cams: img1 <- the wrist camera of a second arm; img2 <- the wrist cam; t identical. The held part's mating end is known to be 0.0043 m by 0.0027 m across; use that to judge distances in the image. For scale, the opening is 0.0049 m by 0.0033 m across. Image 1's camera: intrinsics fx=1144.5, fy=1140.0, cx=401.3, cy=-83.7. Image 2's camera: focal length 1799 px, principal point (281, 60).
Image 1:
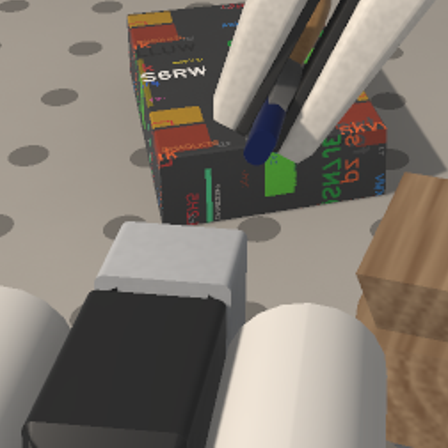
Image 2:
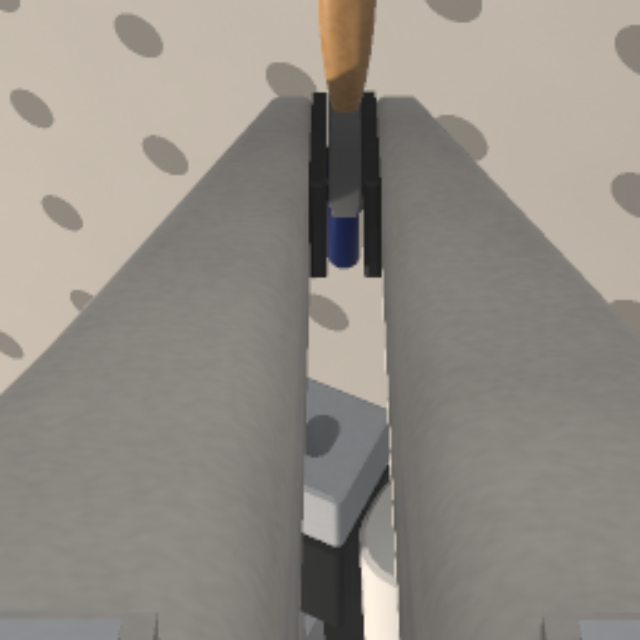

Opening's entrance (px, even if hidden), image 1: (184, 286)
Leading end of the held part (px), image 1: (259, 148)
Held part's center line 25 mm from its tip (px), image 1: (290, 56)
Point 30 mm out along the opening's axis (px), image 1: (247, 114)
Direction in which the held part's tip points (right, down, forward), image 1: [-0.03, 0.25, -0.97]
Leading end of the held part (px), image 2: (343, 250)
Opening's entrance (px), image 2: (319, 435)
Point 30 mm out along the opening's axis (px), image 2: (313, 222)
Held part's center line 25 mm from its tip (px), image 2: (346, 22)
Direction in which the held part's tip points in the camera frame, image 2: [0.02, 0.75, 0.66]
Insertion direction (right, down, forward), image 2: [0.03, 0.73, 0.68]
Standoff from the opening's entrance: 25.9 mm
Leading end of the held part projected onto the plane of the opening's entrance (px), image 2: (345, 431)
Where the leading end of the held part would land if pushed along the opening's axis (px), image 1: (209, 304)
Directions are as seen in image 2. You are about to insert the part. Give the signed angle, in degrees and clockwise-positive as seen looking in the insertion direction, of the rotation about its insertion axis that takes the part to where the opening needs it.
+26.3°
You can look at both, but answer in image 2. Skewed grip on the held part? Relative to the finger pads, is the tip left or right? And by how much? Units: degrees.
Left, 0.8°
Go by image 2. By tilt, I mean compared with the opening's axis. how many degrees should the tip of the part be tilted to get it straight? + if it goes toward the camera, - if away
-2.1°
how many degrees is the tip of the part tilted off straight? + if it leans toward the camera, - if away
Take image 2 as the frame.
+2.1°
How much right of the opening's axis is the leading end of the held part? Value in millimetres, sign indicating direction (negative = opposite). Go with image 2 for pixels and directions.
2.5
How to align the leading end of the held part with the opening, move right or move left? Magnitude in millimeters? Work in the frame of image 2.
Left, 2.5 mm
